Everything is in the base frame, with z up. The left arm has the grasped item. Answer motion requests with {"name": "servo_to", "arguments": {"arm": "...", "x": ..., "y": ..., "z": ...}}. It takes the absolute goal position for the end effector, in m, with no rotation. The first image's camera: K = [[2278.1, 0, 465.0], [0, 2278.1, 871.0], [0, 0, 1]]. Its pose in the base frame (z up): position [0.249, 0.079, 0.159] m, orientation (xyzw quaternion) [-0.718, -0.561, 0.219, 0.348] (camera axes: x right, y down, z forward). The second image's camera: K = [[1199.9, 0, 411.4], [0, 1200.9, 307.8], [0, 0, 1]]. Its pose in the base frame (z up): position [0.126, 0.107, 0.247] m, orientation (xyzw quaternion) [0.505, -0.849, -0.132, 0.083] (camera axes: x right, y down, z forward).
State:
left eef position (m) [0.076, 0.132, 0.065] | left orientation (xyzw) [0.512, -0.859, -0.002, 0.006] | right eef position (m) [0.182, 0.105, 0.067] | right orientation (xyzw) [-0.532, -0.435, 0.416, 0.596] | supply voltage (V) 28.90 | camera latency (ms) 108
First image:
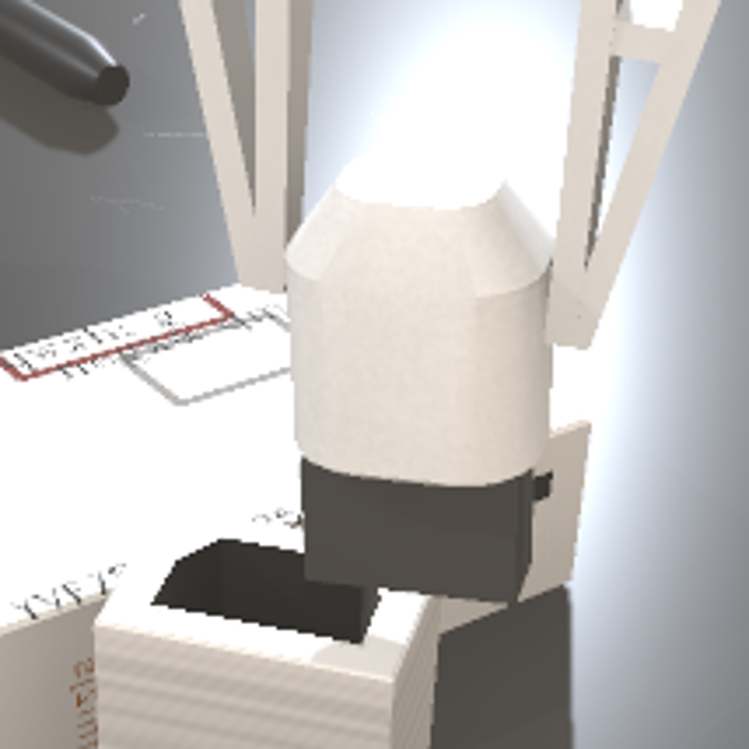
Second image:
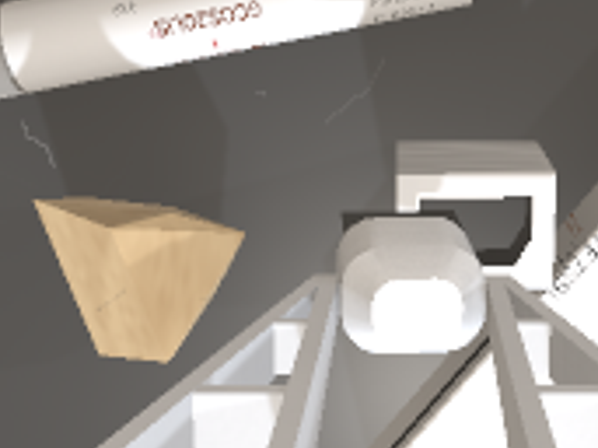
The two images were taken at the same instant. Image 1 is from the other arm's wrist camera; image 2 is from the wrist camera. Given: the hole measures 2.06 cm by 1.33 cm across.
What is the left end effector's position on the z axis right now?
0.065
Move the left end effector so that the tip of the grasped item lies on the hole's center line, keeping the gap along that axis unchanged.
{"name": "servo_to", "arguments": {"arm": "left", "x": 0.070, "y": 0.119, "z": 0.065}}
